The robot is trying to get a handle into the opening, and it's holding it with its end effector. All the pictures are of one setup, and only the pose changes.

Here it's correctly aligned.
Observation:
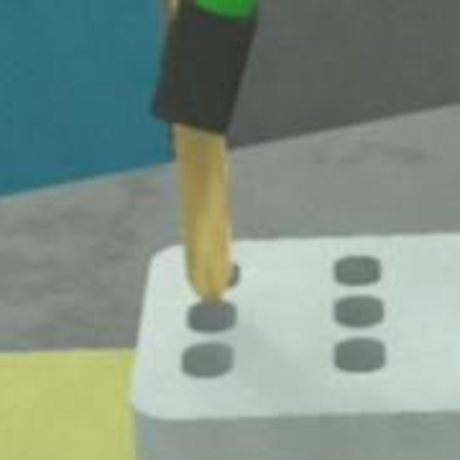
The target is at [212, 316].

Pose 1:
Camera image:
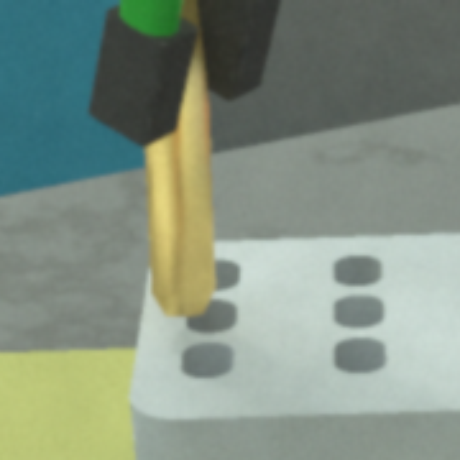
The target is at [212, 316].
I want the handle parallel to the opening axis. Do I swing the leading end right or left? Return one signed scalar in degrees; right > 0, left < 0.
2
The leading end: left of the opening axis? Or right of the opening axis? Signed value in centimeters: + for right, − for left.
-0.5
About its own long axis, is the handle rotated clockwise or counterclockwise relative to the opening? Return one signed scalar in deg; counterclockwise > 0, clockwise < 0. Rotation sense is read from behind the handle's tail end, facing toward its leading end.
-39
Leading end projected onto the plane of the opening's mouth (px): [185, 328]
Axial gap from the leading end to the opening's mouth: 0.3 cm

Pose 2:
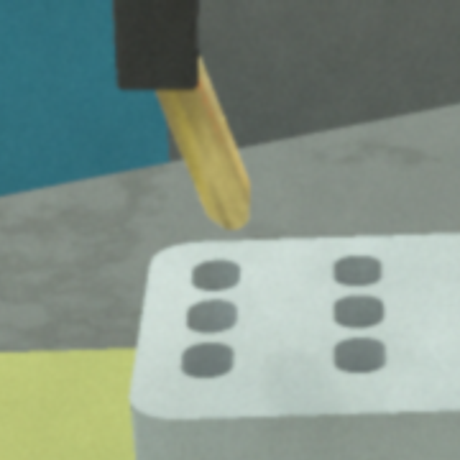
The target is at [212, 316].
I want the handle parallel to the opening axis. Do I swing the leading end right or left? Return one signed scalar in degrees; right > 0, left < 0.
-16
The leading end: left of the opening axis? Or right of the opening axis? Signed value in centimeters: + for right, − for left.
0.5
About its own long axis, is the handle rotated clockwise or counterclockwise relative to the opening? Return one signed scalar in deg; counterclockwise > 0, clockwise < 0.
0
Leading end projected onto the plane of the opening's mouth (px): [241, 311]
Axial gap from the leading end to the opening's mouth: 1.7 cm

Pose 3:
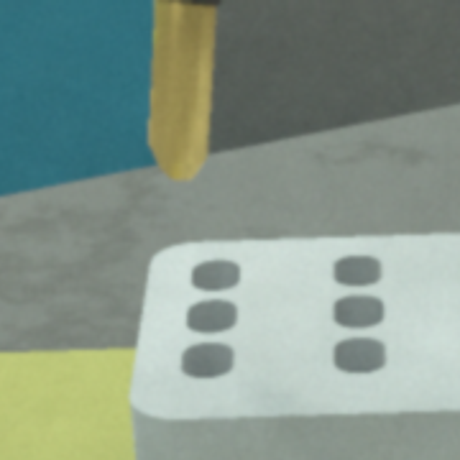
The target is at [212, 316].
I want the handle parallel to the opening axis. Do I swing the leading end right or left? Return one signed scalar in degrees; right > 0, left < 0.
7
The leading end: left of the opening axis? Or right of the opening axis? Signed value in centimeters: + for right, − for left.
-0.4
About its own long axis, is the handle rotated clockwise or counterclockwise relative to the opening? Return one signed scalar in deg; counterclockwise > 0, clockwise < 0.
27
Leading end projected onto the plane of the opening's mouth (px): [188, 316]
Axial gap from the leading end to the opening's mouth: 2.7 cm

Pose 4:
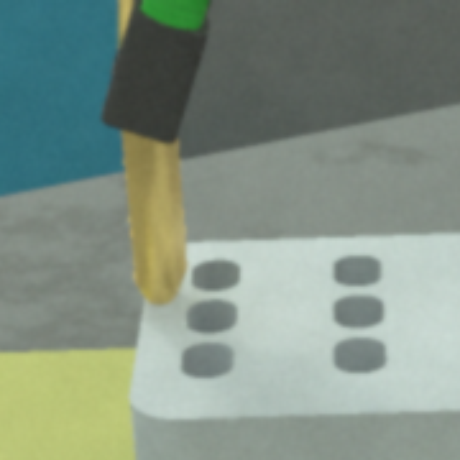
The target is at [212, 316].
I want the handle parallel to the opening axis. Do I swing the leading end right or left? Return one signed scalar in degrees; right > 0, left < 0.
0
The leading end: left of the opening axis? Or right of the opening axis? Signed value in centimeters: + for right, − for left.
-0.8
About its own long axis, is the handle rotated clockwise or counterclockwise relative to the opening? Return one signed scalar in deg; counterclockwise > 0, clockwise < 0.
-14
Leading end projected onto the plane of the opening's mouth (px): [163, 299]
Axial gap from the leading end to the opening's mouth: 0.1 cm
